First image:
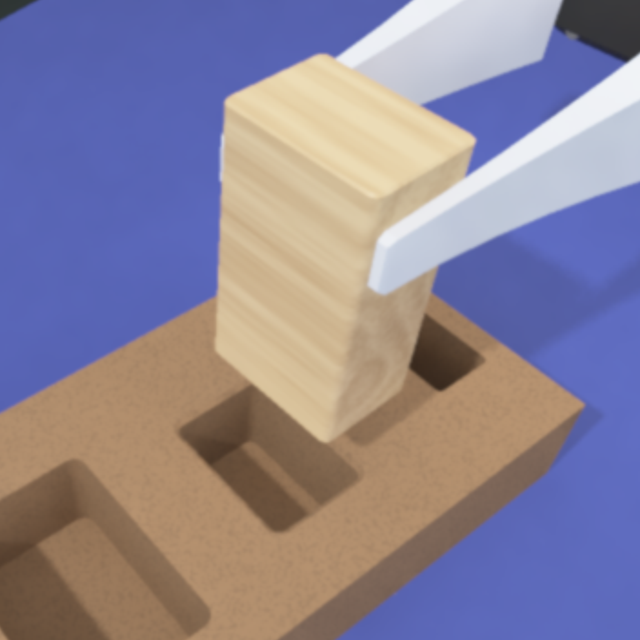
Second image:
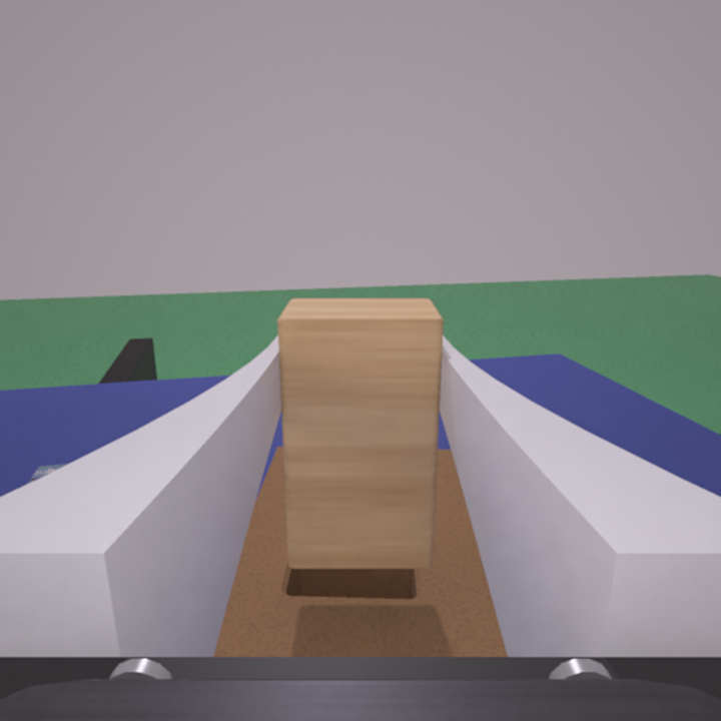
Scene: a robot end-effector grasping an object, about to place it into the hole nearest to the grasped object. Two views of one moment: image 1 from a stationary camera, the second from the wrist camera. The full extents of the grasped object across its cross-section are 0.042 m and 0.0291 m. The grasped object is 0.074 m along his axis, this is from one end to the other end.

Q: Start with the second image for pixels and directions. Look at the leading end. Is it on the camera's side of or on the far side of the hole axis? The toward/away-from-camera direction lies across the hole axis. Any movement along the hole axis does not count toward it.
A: Camera's side
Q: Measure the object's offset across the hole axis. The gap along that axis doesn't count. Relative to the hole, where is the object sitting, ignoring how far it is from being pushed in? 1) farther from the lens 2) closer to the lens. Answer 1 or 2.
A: 2
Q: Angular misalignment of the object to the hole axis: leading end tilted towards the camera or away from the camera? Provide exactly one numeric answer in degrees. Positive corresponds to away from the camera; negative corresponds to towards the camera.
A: 0.0
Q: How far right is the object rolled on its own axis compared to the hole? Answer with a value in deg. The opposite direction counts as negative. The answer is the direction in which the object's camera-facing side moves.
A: 2.1
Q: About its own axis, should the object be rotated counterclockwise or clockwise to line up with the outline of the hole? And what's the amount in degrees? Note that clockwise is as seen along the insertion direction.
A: Clockwise, 2.1 degrees
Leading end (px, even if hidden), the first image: (306, 368)
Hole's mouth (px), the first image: (267, 449)
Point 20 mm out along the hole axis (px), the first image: (272, 402)
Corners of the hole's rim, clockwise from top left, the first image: (174, 427), (257, 377), (363, 473), (278, 533)
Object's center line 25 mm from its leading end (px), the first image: (318, 298)
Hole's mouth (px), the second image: (352, 564)
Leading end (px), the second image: (360, 539)
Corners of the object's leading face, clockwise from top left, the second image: (299, 514), (421, 514), (431, 568), (289, 568)
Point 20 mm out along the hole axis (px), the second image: (352, 514)
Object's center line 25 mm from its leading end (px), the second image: (360, 467)
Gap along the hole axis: 20 mm
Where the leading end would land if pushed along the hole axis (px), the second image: (360, 593)
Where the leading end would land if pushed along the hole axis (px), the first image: (298, 416)
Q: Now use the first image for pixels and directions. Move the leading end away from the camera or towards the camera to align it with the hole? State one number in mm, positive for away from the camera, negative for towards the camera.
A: -13
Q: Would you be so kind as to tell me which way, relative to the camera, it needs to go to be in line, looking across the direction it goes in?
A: Toward the camera
